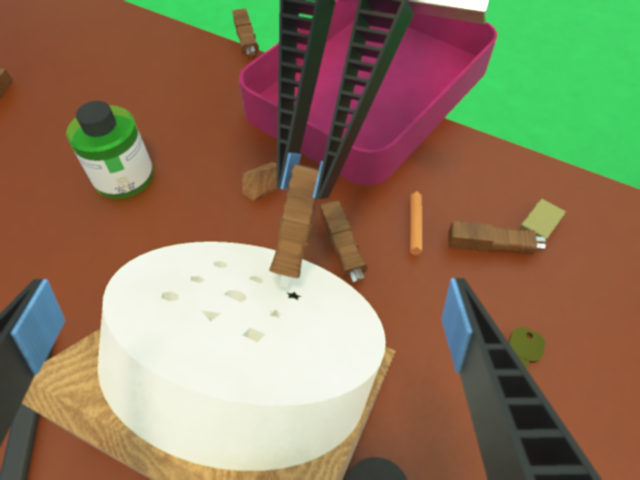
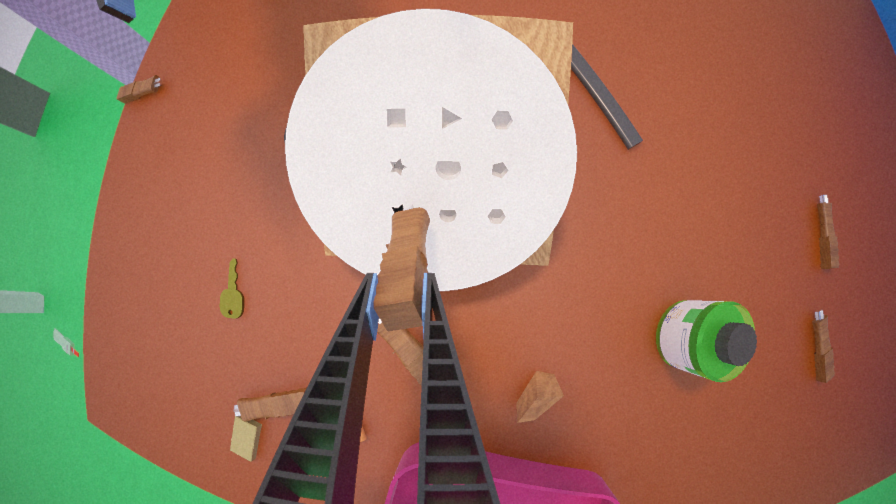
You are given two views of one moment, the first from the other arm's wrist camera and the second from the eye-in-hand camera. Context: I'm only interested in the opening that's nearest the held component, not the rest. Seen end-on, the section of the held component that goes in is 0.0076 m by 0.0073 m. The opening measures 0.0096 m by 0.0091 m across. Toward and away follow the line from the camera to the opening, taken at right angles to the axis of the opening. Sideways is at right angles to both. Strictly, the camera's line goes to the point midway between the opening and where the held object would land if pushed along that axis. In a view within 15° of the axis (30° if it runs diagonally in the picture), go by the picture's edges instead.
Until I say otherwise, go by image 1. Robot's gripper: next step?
Tilt the held component's tail end 11° nearer to the camera, pivoting on its tip. Turn it 15° clockwise, as seen from its tail end. Shift the held component 7.4 mm to the right and 1.0 mm further from the camera. Then push it straight in.
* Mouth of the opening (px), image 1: (293, 295)
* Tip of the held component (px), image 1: (281, 285)
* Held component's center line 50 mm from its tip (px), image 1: (302, 193)
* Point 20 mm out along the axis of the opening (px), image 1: (302, 263)
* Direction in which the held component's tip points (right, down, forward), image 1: [-0.23, 0.95, 0.21]
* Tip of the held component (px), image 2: (411, 210)
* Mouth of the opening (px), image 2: (399, 212)
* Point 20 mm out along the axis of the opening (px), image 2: (390, 230)
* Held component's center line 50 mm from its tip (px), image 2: (402, 288)
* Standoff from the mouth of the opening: 4.8 mm
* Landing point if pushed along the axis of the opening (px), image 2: (413, 207)
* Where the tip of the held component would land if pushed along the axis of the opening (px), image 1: (279, 293)
